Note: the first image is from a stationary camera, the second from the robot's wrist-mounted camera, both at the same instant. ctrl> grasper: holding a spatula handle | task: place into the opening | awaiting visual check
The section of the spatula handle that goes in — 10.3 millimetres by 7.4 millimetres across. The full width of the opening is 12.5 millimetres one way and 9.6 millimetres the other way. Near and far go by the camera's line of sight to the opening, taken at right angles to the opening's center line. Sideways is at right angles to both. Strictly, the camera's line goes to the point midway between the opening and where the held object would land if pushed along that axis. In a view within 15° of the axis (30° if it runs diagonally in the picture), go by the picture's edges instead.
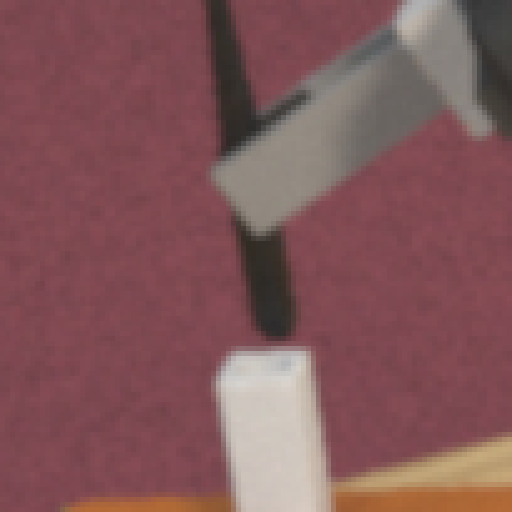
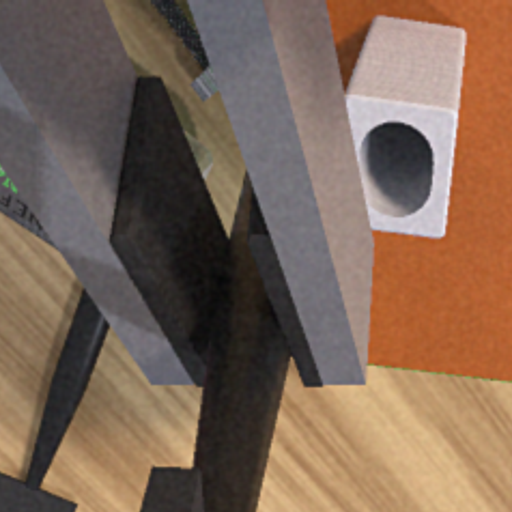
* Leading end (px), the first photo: (278, 336)
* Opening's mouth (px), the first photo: (262, 366)
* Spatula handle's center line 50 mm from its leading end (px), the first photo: (239, 127)
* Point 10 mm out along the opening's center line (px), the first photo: (255, 322)
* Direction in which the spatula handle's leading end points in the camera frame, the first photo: [0.15, 0.92, 0.37]
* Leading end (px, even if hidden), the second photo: (285, 152)
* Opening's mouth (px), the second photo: (395, 170)
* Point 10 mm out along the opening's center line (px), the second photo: (388, 202)
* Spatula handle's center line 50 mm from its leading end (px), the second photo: (247, 365)
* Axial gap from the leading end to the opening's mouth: 0 mm
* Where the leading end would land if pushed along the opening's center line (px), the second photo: (285, 151)
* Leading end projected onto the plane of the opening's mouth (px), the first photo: (278, 338)
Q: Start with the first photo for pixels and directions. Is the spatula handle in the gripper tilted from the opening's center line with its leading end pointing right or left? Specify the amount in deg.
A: Right, 1°
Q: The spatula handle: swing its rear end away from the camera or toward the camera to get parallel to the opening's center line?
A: Away
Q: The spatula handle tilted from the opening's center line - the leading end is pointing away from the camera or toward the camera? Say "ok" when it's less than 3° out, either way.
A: Away
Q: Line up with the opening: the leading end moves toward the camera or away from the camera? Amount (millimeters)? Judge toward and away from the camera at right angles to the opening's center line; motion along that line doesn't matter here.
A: Toward, 13 mm
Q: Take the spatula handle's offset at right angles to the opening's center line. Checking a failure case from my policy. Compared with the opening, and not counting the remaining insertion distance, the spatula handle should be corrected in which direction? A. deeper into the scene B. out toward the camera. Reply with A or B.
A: B
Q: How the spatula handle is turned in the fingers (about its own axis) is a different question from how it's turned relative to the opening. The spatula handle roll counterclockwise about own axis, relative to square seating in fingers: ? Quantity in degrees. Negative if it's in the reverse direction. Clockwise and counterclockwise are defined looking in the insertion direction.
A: -8
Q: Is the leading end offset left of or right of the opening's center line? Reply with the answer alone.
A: Right
